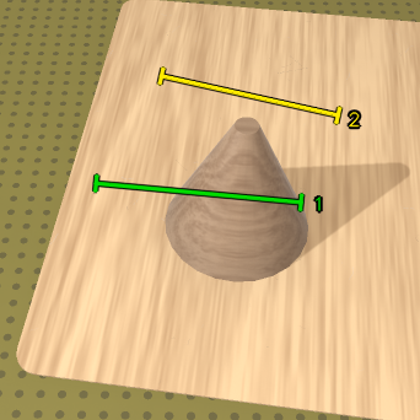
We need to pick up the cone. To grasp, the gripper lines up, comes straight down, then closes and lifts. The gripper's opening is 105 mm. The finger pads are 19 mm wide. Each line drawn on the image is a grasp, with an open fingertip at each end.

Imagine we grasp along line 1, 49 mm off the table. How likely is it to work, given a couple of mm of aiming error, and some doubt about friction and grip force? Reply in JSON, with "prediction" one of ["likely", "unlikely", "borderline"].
{"prediction": "unlikely"}
